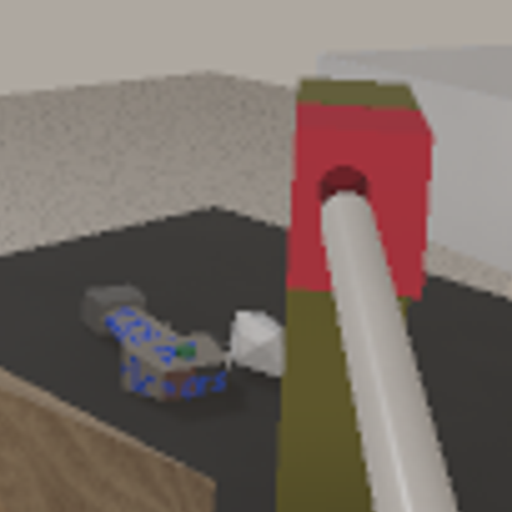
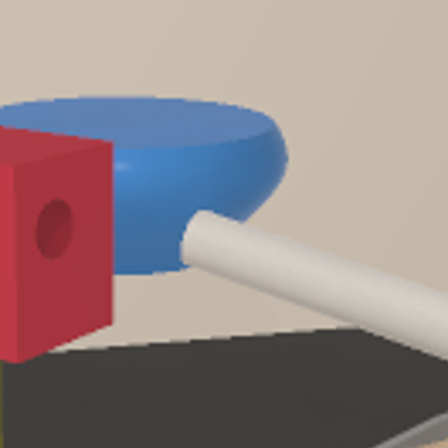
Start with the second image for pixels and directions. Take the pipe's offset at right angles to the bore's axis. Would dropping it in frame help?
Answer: Yes
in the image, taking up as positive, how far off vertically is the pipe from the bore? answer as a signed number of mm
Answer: +2.5 mm
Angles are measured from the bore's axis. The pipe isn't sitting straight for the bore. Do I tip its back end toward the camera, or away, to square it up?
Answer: Toward
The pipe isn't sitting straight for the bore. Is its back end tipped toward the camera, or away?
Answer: Away
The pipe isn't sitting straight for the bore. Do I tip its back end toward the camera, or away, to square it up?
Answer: Toward
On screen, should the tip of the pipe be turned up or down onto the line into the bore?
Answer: down
